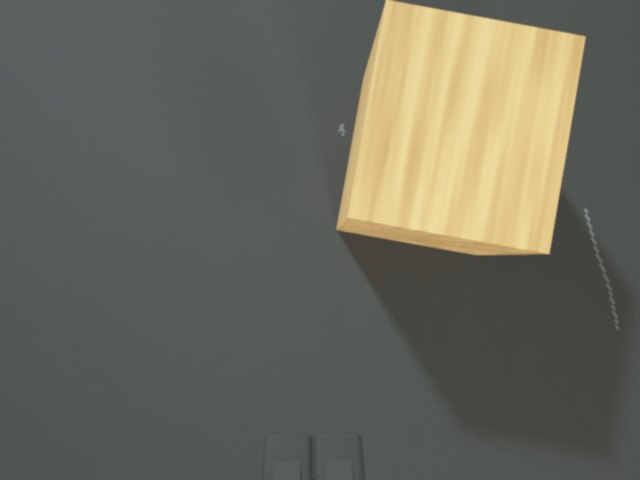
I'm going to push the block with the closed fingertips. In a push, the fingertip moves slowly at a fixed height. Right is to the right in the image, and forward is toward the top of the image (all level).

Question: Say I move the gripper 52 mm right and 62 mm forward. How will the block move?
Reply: It slides, and turns counterclockwise by about 40° (seen from above).
